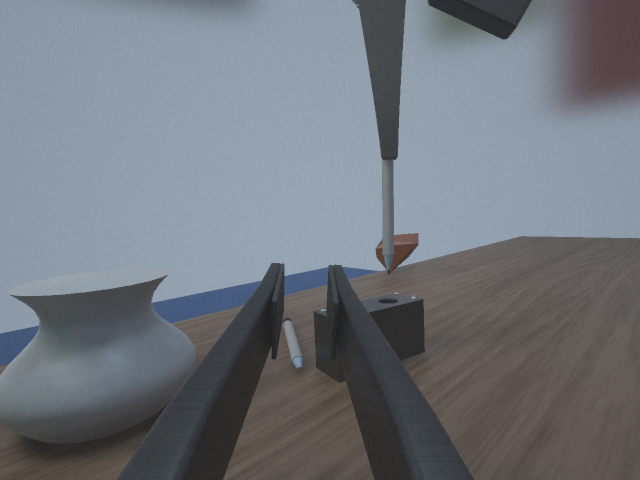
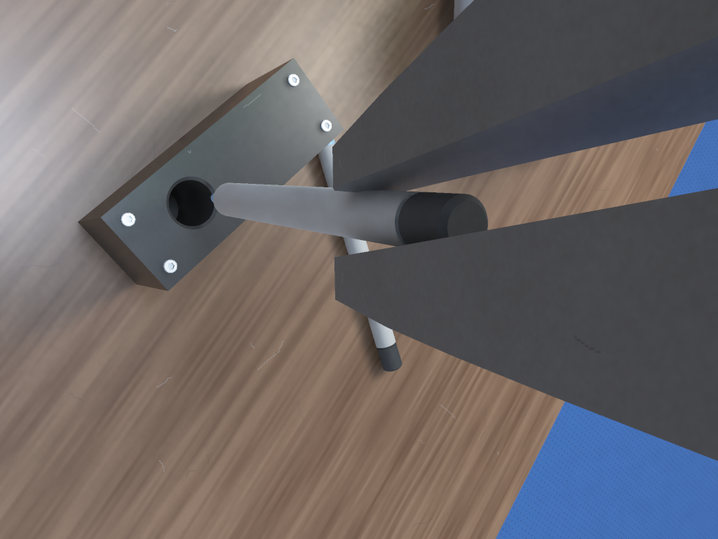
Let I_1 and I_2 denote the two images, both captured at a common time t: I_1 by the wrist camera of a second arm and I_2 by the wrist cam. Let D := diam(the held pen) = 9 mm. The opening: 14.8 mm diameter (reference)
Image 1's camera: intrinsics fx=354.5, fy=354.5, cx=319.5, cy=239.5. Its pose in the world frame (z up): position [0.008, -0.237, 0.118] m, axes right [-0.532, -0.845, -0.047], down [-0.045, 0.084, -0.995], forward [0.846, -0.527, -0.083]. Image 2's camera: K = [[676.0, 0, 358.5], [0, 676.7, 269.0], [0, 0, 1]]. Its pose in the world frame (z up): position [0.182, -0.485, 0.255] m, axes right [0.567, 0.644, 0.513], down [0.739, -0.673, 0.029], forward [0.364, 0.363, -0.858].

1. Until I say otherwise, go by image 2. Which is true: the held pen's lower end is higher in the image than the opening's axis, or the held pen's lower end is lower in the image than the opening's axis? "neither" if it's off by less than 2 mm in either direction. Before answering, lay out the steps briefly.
Leading end at (211, 197), opening at (192, 202)
Gap along the axis ≈ 20.9 mm
Pushed straight in, it lands at (189, 201)
Its miss has a component of 1.9 px toward the top of the picture
Scale that way ≈ 3.19 px/mm
Offset = 1.9 / 3.19 = 0.6 mm
Final answer: neither

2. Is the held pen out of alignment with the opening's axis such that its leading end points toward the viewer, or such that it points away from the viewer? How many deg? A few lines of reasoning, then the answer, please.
Leading end at (211, 197)
50 mm back along its center line: (277, 205)
If it were straight, that would be at (283, 183)
The difference has a component of 9.1 px toward the viewer
At about 4.03 px/mm, that's 9.1 / 4.03 = 2.3 mm
Its rear end leans asin(2.3 / 50) = 3° that way, so its leading end points away from the viewer
Final answer: 3 deg away

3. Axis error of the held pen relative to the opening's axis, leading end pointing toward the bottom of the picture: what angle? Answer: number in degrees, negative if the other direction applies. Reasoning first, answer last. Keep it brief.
Leading end at (211, 197)
50 mm back along its center line: (277, 205)
If it were straight, that would be at (283, 183)
The difference has a component of 19.8 px toward the bottom of the picture
At about 4.46 px/mm, that's 19.8 / 4.46 = 4.4 mm
Its rear end leans asin(4.4 / 50) = 5° that way, so its leading end points toward the top of the picture
Final answer: -5
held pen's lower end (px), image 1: (388, 274)
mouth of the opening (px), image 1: (388, 300)
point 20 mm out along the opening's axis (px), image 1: (387, 275)
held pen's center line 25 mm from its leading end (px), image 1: (388, 243)
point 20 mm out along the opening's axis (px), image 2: (213, 199)
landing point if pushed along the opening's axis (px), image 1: (389, 300)
